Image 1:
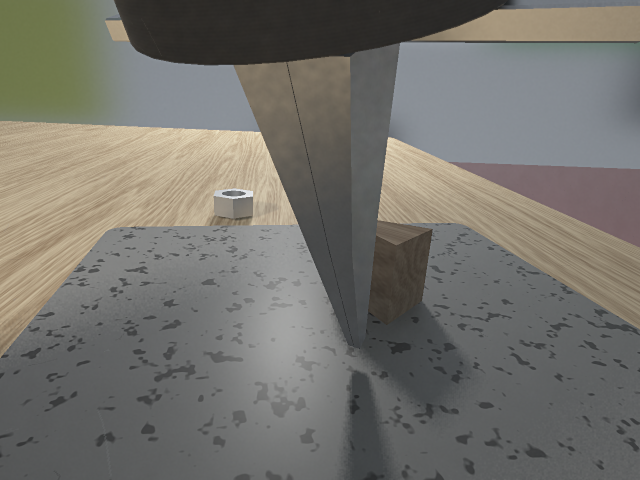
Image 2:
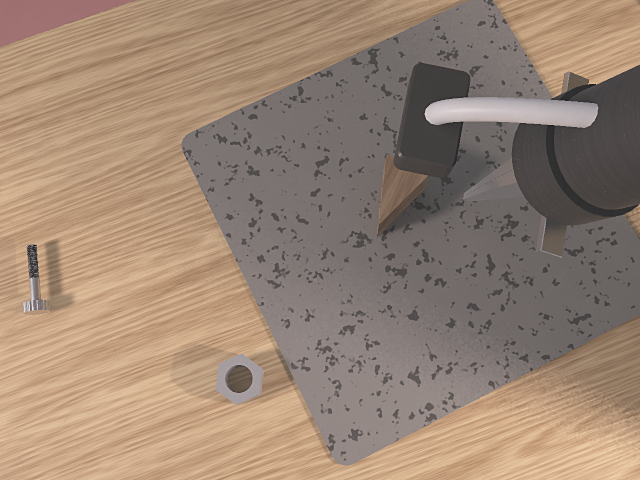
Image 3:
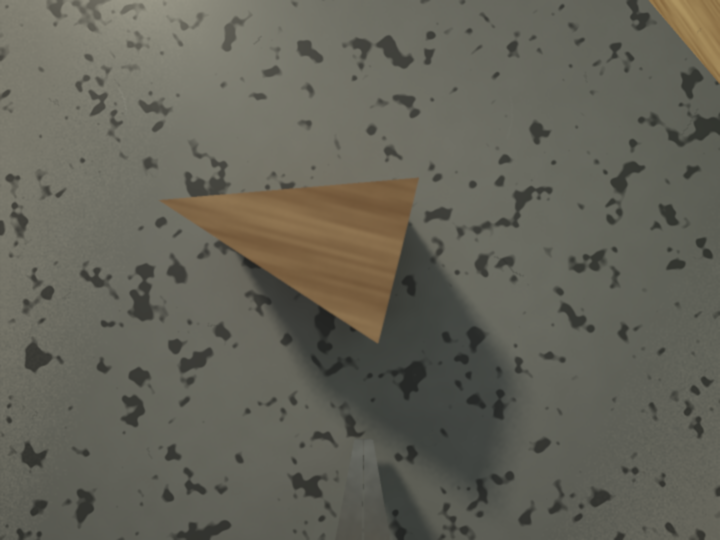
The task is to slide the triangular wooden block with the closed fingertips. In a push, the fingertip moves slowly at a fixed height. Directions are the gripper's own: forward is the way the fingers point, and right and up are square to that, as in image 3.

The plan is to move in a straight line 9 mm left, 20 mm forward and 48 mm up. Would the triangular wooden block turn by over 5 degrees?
Yes
